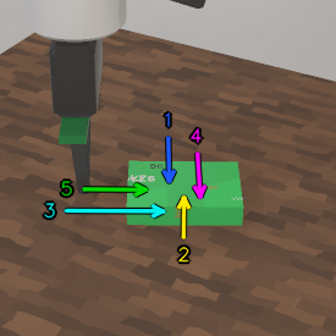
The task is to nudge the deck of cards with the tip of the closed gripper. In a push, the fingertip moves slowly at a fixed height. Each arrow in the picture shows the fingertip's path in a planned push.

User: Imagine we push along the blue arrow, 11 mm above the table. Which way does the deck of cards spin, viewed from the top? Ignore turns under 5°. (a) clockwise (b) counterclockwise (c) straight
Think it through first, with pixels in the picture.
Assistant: The push goes from [168, 138] to [169, 181].
In the picture, it goes mostly down.
The center of mass is at [184, 192].
The push's line passes left of the center of mass.
Pushing down, left of the center of mass, turns it counterclockwise.
Answer: b
